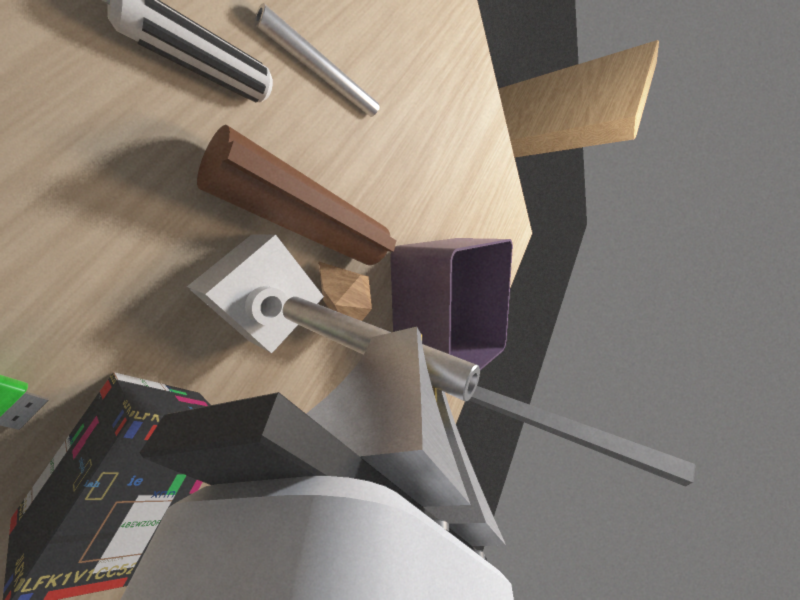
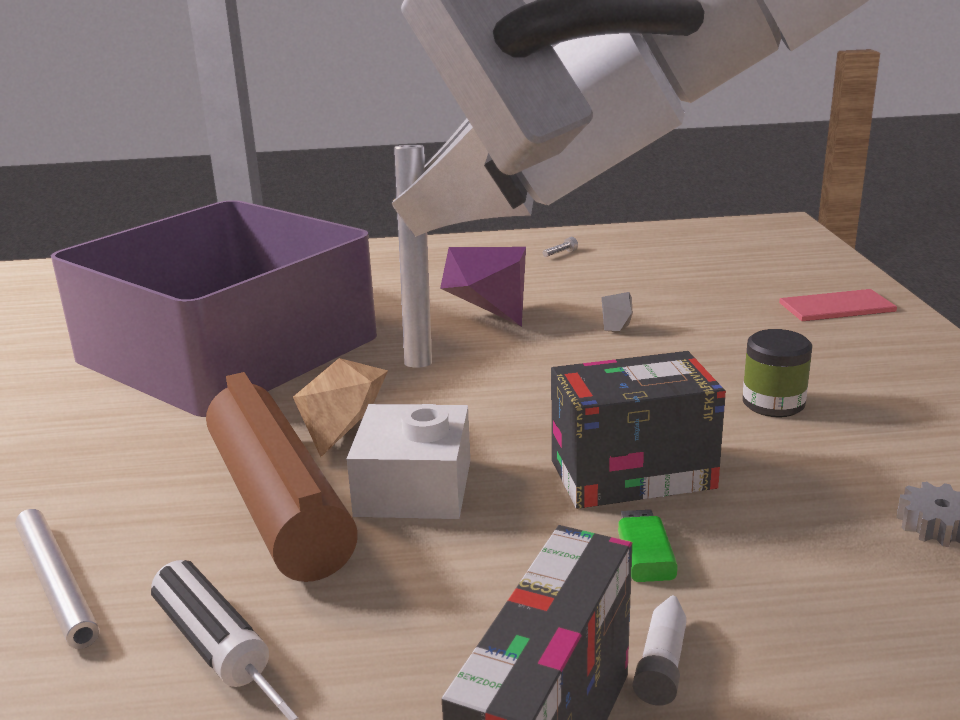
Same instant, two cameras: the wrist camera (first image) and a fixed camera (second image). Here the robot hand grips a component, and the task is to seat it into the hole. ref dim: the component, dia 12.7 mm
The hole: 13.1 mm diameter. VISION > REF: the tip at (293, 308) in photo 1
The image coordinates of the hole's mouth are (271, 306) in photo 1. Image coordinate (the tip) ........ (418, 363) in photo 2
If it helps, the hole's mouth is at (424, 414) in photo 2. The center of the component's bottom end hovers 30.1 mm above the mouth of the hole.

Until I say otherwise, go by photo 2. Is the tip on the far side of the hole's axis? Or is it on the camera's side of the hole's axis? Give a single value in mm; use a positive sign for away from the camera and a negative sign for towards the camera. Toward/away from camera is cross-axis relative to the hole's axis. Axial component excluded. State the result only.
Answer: -5.5
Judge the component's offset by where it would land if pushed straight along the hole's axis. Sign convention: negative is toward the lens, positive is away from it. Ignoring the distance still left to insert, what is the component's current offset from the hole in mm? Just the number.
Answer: -5.5
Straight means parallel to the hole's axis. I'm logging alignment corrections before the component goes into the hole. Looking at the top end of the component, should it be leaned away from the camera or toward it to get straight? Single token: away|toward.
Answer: toward
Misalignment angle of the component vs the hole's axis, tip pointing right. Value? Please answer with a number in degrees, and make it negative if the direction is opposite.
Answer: -1
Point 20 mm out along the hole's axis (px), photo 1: (289, 312)
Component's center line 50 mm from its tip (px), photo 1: (366, 339)
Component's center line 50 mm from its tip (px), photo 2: (413, 255)
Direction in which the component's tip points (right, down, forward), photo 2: [0.02, 0.95, 0.30]
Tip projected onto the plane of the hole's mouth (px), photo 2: (422, 420)
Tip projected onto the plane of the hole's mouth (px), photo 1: (265, 299)
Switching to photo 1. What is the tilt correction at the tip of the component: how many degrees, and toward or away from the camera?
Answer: 7° away from the camera
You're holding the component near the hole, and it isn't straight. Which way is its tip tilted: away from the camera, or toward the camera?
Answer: toward
